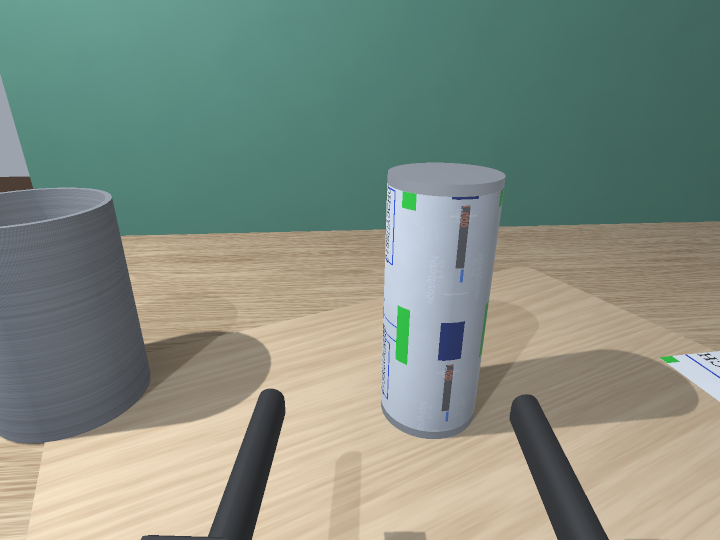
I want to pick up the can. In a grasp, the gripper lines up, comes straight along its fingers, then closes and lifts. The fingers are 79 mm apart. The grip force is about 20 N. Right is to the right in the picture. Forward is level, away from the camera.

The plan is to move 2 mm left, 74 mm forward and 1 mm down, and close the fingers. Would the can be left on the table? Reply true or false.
true

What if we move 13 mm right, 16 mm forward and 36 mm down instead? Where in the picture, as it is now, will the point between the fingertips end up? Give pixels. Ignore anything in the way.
[422, 450]

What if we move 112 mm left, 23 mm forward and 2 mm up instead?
[110, 361]
